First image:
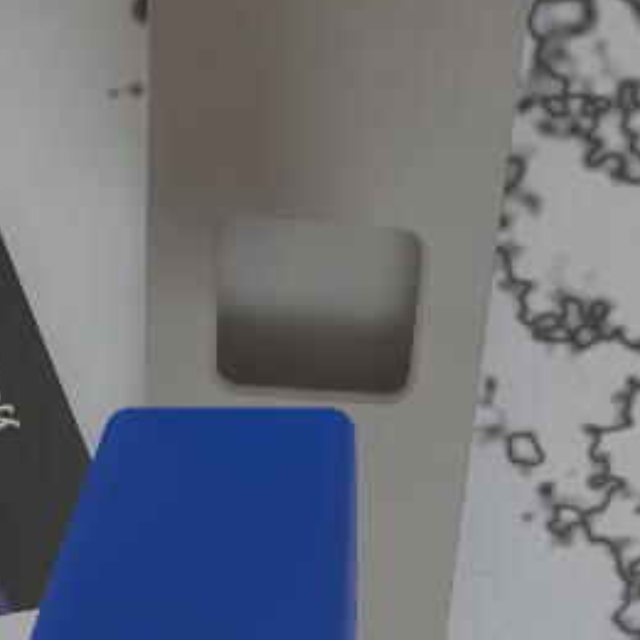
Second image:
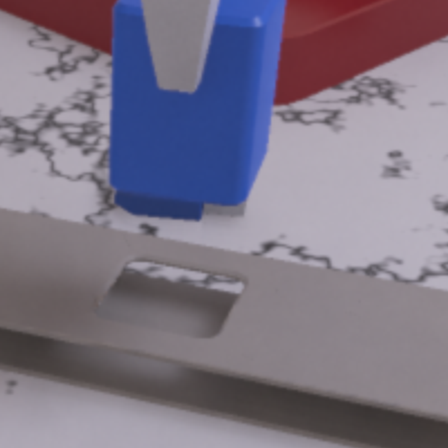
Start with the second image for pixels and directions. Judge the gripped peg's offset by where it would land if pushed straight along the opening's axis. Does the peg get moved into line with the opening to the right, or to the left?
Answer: left
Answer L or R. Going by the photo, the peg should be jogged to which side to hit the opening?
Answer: L
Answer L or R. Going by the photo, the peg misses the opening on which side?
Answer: R
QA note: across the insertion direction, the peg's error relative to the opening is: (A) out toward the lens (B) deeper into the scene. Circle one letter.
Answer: A
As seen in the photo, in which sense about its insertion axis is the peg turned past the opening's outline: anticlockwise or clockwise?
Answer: anticlockwise
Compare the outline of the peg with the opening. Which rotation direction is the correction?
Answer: Clockwise
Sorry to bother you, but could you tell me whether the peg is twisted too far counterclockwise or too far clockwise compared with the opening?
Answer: Counterclockwise
